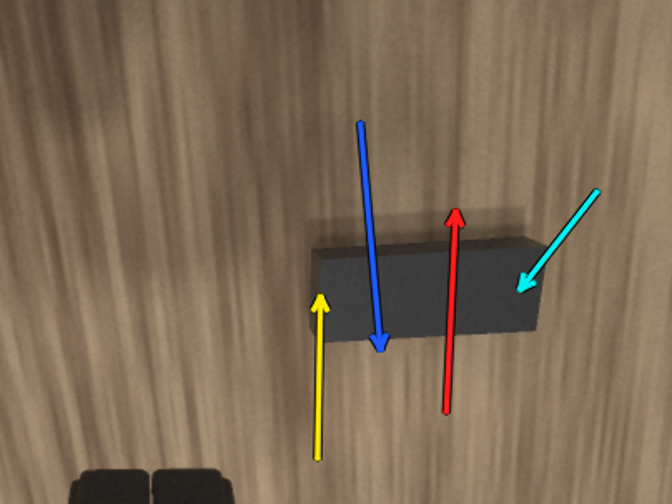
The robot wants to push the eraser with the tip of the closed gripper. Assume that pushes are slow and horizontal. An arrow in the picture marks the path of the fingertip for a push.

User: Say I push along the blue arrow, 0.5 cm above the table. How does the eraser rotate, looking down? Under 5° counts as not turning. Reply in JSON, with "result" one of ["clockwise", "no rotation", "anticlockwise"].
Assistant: {"result": "anticlockwise"}
